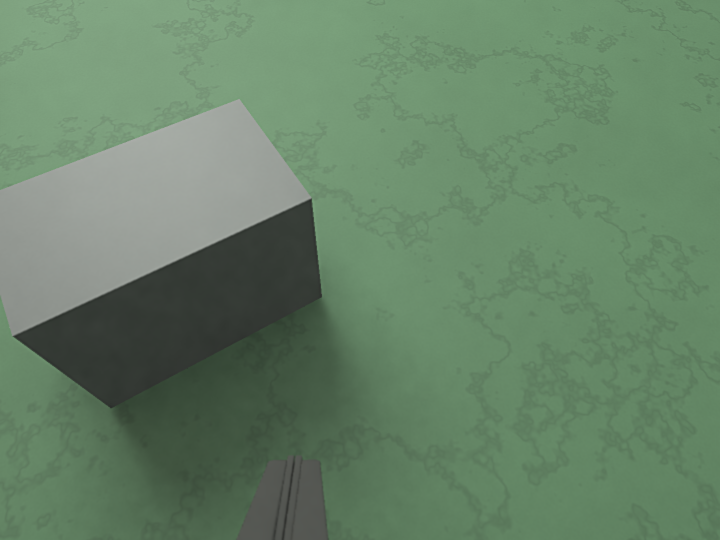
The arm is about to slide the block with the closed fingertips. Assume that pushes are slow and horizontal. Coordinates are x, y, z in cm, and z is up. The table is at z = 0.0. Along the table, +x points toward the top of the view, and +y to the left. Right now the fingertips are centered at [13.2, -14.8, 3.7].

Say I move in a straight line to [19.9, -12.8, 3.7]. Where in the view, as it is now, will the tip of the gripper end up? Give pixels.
[230, 192]

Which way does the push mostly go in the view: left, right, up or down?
up

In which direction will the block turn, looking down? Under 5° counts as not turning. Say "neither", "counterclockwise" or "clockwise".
counterclockwise
